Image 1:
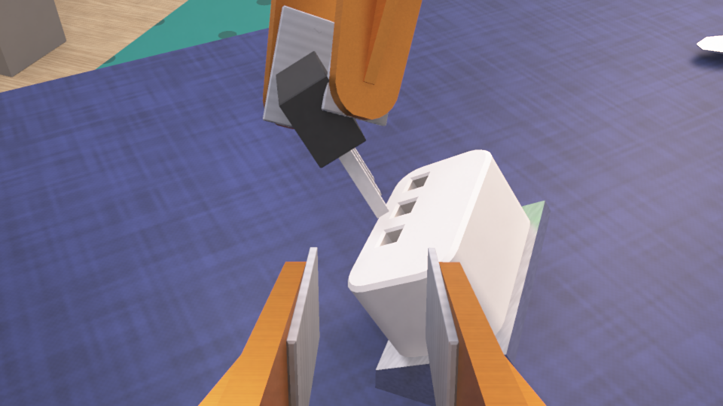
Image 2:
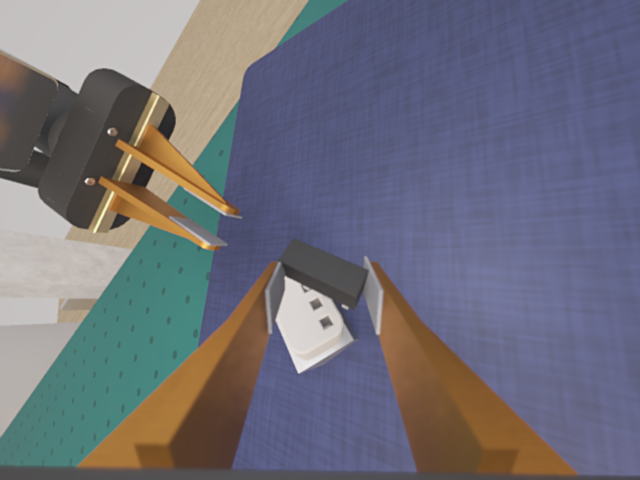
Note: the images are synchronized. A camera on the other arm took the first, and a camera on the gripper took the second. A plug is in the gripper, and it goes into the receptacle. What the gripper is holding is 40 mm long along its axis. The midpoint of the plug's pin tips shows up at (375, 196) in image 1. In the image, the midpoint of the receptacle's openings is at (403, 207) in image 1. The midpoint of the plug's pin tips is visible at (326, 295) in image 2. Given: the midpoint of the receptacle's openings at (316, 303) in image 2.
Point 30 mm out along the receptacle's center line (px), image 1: (344, 120)
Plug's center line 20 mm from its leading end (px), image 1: (337, 137)
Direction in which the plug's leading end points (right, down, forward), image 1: [0.50, 0.77, 0.38]
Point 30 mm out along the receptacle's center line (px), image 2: (311, 282)
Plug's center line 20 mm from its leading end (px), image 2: (324, 282)
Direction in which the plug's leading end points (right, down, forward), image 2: [0.07, 0.52, 0.85]
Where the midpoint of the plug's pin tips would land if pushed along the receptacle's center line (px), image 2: (327, 299)
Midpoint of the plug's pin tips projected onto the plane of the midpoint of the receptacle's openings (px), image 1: (385, 211)
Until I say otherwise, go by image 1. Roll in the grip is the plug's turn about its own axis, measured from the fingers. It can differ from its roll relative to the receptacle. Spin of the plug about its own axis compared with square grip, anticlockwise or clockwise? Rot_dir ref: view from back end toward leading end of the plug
Clockwise
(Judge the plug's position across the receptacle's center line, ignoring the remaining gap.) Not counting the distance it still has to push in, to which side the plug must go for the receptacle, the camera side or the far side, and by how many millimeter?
To the camera side, 5 mm.
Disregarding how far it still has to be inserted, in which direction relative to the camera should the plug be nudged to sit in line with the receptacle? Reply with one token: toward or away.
toward
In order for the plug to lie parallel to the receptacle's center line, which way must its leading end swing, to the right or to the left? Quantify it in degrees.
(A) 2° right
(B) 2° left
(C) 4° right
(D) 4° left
A
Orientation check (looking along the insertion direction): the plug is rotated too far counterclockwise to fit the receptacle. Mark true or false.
True
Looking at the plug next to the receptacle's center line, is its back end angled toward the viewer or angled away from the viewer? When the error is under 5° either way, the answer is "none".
none
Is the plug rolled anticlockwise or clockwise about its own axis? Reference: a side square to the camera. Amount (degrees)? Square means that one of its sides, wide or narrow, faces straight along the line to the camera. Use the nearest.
3° clockwise
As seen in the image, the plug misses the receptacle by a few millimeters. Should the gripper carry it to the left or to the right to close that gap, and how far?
To the right, 5 mm
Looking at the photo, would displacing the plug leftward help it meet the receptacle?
No
